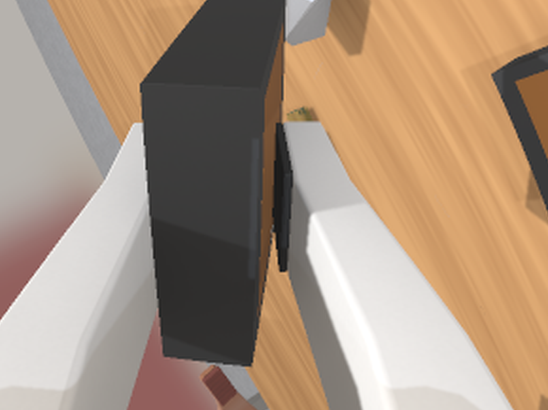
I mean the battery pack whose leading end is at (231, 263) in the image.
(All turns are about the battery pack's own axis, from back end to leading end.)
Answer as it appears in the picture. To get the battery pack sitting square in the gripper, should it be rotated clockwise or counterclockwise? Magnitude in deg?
9° counterclockwise
